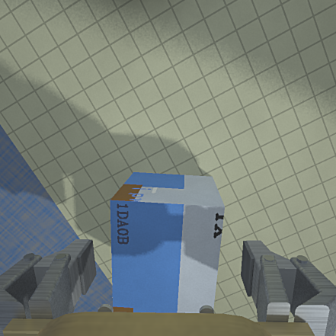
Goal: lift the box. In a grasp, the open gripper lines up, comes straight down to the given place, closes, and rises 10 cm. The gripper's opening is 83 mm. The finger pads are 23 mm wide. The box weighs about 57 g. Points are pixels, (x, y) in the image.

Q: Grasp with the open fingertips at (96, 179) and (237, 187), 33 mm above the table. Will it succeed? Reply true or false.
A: true
